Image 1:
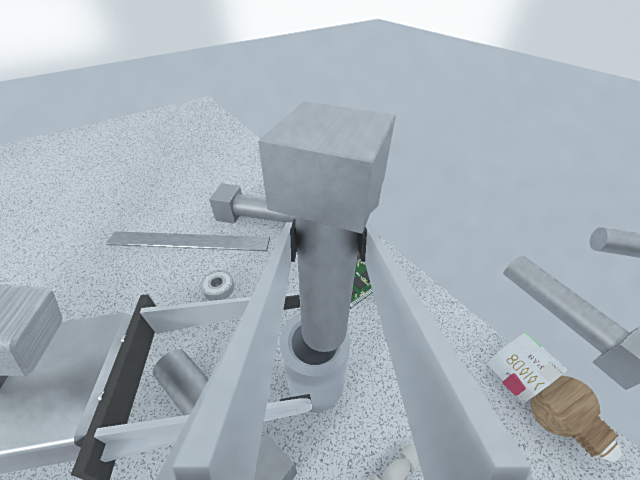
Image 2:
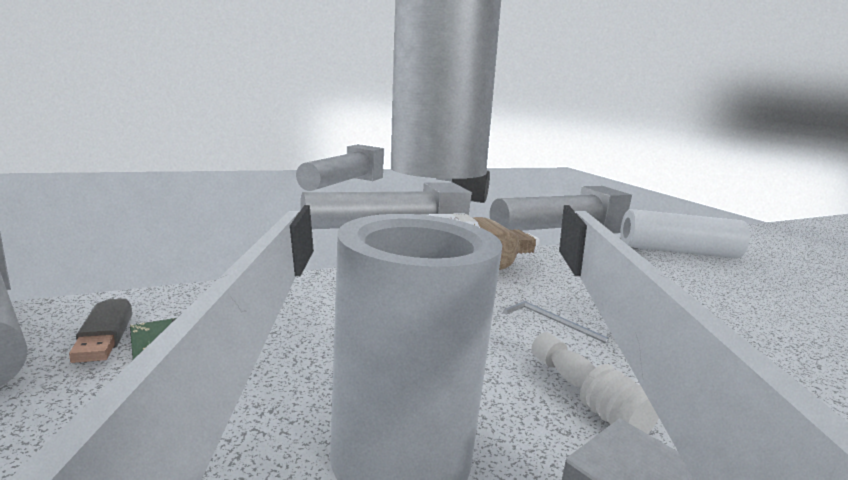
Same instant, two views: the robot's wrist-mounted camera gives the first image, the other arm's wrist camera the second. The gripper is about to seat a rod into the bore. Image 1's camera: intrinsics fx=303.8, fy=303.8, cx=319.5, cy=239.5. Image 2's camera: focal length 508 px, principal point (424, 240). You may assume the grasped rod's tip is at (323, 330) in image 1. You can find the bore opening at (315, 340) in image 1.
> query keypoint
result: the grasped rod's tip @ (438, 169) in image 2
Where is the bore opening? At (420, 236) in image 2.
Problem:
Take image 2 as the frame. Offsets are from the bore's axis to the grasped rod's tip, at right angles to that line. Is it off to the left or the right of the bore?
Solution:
right
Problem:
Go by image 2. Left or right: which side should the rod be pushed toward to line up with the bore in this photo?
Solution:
left
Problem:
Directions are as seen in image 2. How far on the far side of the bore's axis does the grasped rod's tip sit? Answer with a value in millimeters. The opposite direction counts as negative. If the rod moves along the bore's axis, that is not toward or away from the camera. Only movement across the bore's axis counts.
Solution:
+5.2
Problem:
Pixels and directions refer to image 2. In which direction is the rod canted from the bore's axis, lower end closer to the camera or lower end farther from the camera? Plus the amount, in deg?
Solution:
1° closer
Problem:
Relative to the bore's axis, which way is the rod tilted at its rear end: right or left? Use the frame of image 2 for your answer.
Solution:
Left
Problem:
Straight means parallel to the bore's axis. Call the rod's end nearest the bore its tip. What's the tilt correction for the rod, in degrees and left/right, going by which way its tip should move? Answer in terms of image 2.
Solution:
2° left
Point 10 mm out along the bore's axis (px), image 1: (314, 332)
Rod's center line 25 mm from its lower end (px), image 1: (324, 305)
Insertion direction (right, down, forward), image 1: [0.00, 0.70, 0.72]
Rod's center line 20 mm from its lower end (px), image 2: (442, 93)
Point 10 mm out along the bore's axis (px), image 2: (423, 200)
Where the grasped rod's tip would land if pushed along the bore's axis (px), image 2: (432, 231)
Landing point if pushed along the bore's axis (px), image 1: (323, 344)
